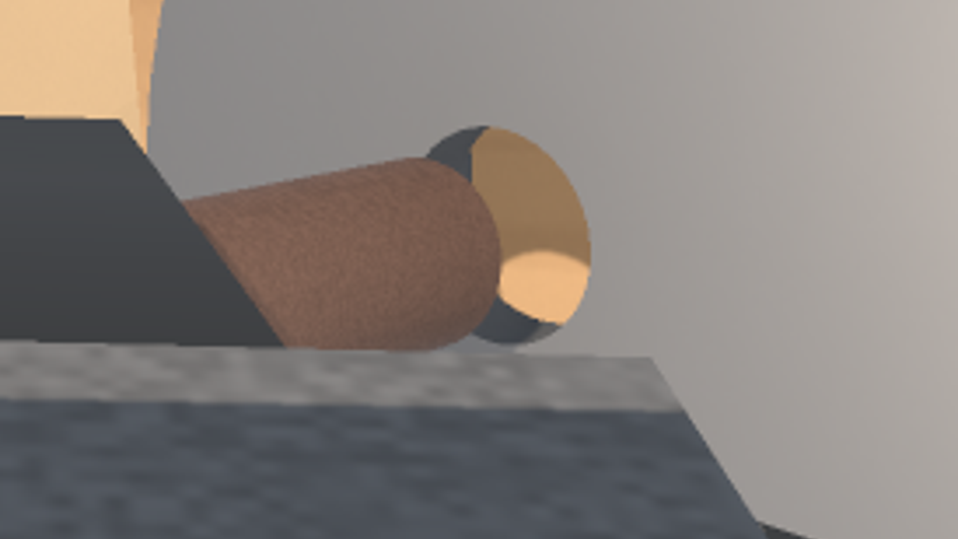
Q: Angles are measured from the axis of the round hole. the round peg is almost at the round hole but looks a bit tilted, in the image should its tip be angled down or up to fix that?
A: its tip should be angled up.
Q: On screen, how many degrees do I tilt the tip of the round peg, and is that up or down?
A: 4°, up
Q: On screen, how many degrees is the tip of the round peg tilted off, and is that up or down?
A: 4°, down
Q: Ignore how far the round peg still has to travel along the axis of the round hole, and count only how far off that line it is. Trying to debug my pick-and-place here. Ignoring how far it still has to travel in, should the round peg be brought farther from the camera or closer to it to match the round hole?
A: Closer
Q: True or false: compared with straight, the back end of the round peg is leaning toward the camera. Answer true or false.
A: true
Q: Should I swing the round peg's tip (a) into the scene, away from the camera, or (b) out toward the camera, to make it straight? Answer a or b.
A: b
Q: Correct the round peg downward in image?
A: Yes
